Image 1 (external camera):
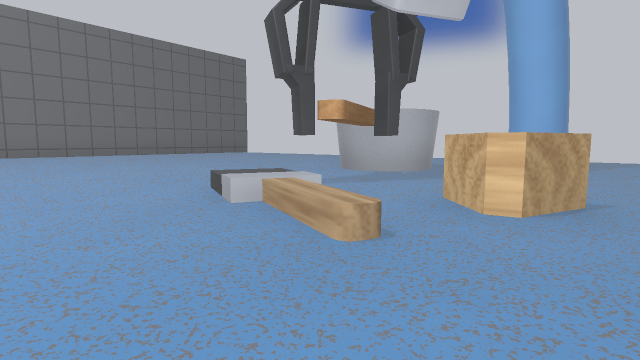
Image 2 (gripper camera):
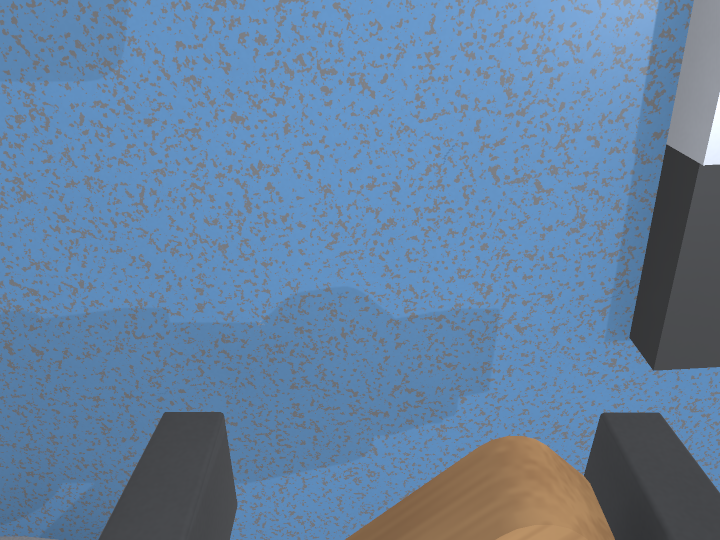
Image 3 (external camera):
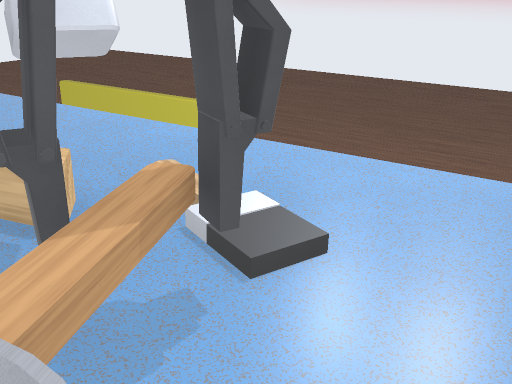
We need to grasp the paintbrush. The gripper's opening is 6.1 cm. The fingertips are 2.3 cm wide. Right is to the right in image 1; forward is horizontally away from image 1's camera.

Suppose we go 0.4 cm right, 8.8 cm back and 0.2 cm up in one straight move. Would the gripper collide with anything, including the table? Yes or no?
No
